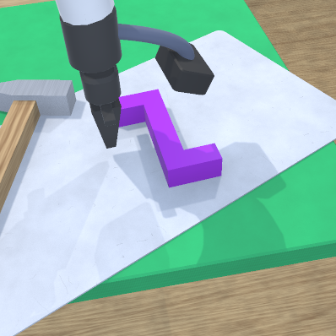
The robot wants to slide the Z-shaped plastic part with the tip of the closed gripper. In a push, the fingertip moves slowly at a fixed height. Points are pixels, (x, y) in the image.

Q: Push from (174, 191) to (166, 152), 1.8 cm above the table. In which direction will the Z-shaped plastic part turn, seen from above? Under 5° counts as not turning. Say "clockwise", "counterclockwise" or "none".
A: none
